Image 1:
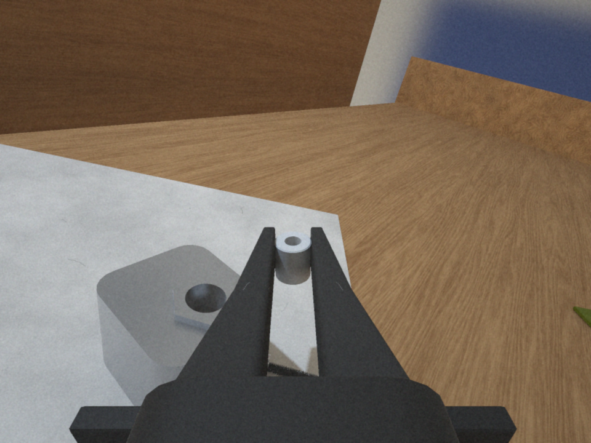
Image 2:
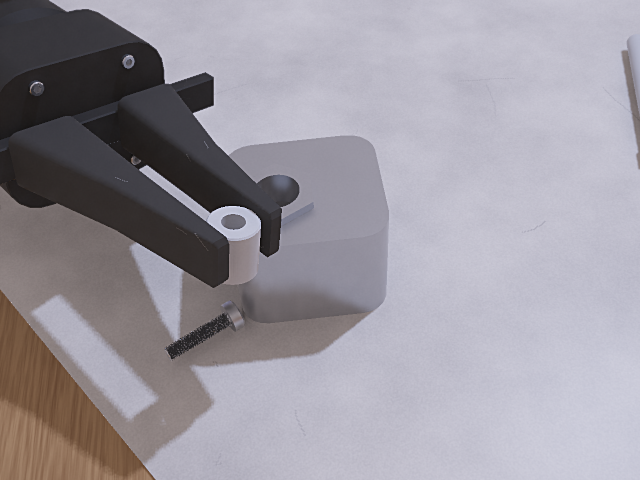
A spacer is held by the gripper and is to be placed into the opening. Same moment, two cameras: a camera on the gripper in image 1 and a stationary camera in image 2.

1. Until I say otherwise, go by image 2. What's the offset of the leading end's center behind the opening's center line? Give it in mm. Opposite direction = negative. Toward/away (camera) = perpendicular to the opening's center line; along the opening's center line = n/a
-35
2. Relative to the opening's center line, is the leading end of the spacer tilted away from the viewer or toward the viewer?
toward
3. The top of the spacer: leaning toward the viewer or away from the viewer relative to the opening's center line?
away
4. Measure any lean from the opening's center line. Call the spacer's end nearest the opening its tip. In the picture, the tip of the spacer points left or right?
left
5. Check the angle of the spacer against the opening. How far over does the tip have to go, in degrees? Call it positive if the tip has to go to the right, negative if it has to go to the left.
+10°
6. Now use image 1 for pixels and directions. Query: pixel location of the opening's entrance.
(206, 297)
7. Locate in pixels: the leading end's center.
(292, 273)
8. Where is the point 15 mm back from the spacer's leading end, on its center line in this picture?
(292, 246)
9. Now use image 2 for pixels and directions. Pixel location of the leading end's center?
(232, 266)
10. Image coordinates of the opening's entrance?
(276, 190)
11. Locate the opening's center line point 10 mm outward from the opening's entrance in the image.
(273, 170)
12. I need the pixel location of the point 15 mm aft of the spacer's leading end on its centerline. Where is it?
(233, 229)
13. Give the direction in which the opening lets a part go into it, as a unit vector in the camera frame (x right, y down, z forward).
[0.06, 0.65, 0.75]
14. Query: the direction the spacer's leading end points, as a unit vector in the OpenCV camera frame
[-0.10, 0.76, 0.64]
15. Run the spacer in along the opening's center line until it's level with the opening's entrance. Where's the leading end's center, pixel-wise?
(234, 277)
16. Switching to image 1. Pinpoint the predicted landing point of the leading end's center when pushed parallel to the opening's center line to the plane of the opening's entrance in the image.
(290, 281)
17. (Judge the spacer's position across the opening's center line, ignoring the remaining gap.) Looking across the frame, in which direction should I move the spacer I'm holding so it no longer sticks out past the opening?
To the left.
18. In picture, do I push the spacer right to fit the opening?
No
